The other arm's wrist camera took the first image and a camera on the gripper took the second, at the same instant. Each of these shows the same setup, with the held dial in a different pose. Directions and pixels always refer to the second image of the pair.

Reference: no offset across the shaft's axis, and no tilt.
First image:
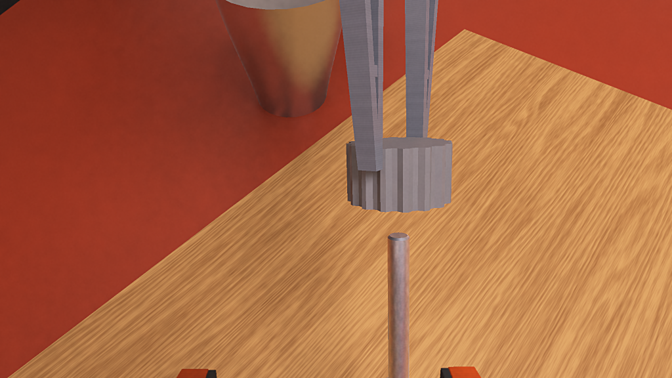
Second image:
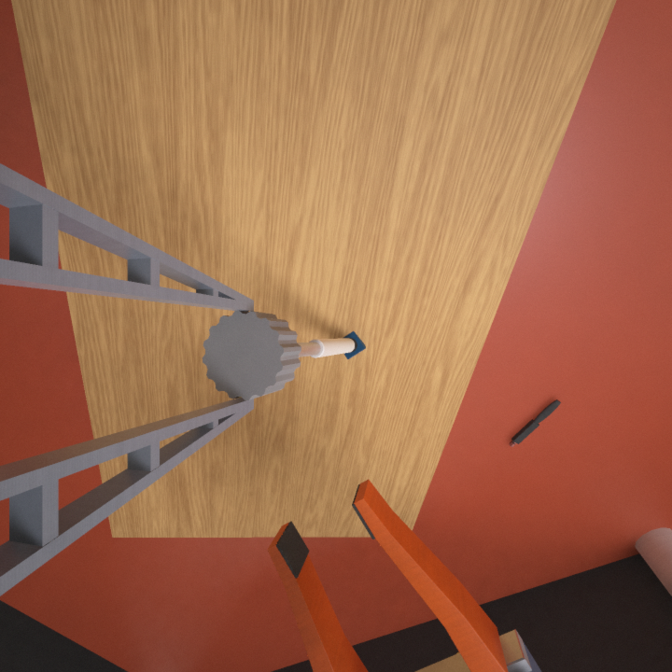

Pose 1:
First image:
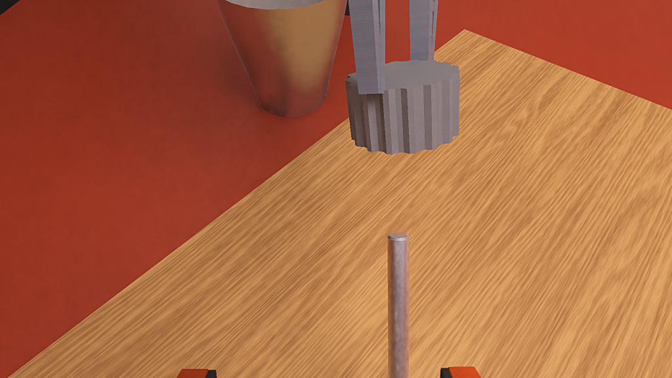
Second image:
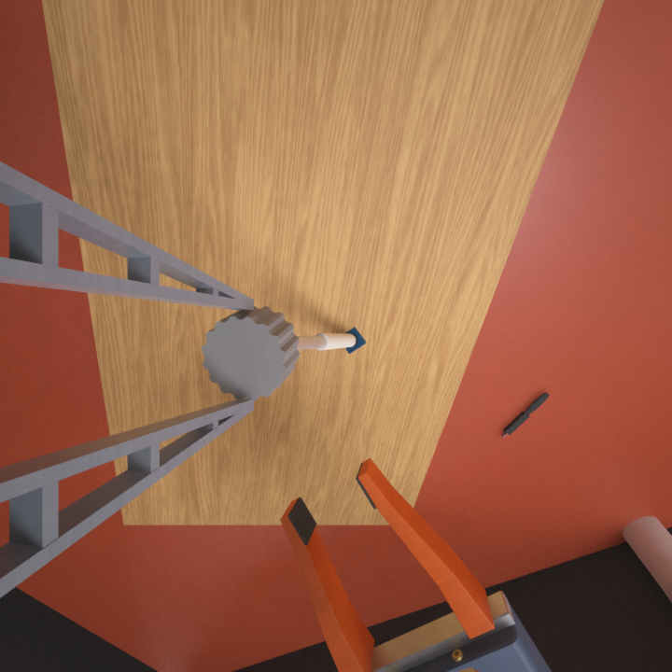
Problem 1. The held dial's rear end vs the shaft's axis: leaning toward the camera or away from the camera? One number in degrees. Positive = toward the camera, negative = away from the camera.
2.7
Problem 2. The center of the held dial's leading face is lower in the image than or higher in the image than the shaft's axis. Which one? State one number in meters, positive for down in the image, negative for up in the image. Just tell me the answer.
0.0002
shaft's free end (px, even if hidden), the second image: (287, 343)
